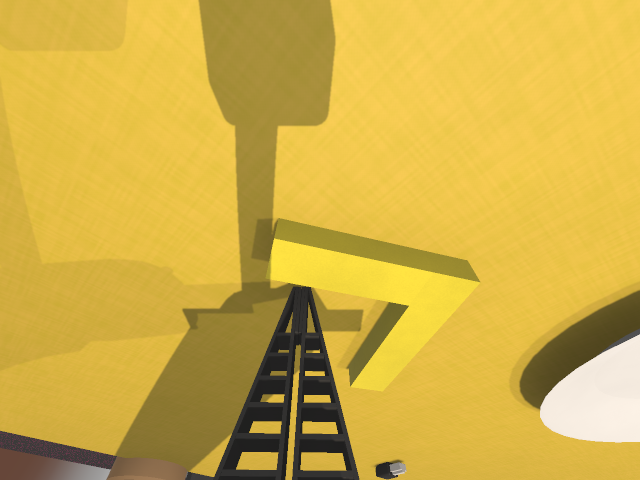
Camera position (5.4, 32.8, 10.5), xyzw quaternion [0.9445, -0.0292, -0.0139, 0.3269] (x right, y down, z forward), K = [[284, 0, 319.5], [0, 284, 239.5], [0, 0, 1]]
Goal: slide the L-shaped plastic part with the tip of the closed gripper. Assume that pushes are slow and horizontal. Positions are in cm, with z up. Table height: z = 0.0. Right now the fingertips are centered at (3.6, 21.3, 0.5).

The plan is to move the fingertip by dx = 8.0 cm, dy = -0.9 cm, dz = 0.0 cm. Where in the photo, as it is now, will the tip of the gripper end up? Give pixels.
(453, 298)

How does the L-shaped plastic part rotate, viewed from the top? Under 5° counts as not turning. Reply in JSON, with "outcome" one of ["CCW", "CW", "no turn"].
{"outcome": "CW"}
